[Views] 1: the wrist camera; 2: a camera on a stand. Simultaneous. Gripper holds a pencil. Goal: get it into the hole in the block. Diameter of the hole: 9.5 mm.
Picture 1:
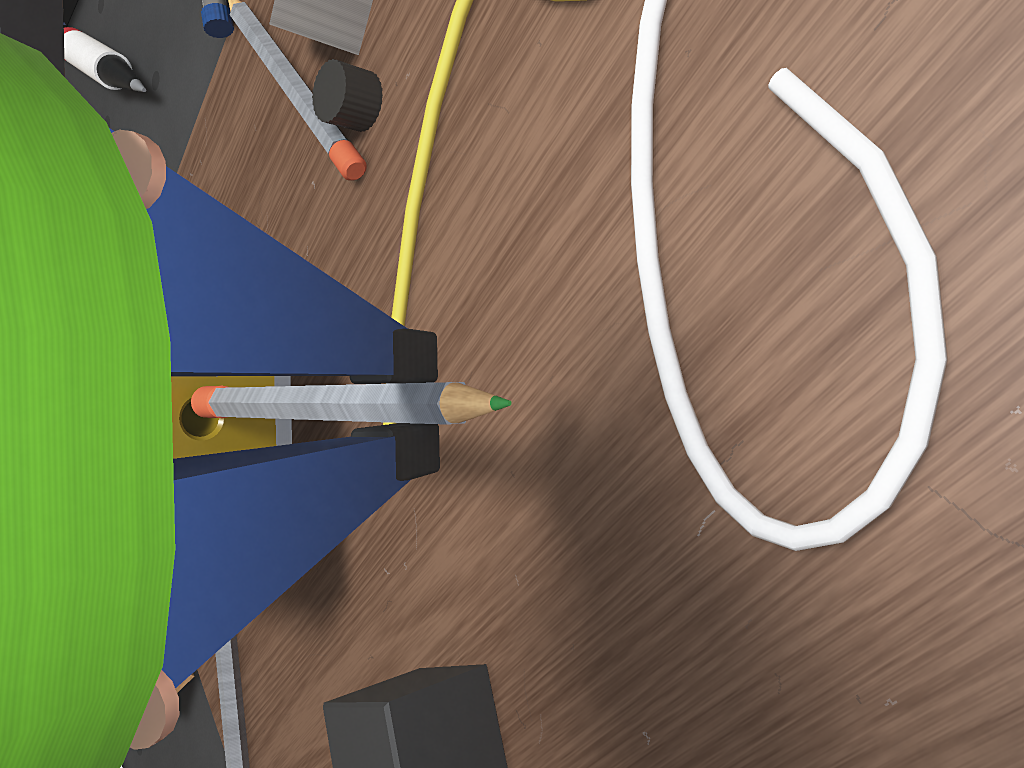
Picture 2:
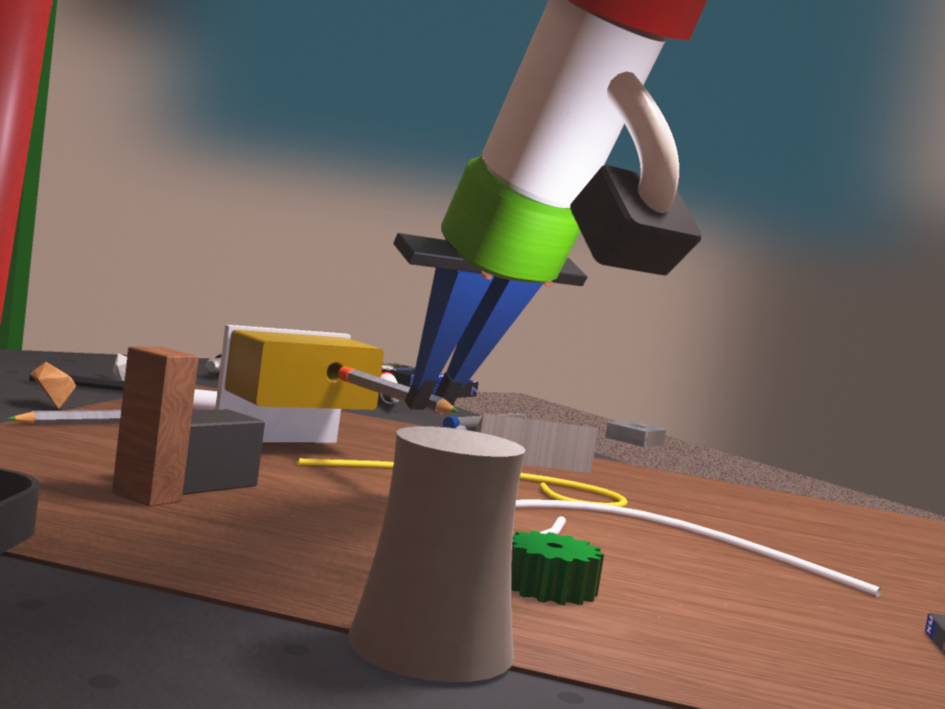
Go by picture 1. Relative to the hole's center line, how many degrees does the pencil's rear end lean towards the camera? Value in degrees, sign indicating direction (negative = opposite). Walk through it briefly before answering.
If it were straight, the pencil would be seen about 24° from end-on
It's seen about 23° from end-on
Its rear end leans 24 - 23 = 1° towards the camera, so its leading end points away from the camera
So: 1
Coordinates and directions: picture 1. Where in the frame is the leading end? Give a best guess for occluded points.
[205, 401]
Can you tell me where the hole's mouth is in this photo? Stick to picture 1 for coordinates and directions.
[202, 417]
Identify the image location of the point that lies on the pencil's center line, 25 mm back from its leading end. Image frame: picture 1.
[252, 402]
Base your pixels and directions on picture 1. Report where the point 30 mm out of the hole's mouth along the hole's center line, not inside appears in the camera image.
[261, 419]
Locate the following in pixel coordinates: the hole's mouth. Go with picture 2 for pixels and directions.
[335, 372]
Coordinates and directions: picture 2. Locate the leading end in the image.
[343, 373]
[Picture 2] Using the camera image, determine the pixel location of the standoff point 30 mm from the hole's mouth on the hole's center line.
[363, 382]
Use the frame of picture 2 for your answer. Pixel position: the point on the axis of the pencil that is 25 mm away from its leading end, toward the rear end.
[367, 381]
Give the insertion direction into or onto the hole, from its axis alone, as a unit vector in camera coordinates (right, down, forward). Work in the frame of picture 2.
[-0.59, -0.17, 0.79]
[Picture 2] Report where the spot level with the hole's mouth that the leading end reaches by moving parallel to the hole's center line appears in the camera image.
[341, 372]
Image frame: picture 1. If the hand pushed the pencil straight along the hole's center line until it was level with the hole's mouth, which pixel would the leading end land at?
[201, 401]
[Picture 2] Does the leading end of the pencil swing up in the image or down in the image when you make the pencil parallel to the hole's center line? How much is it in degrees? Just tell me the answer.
1° up
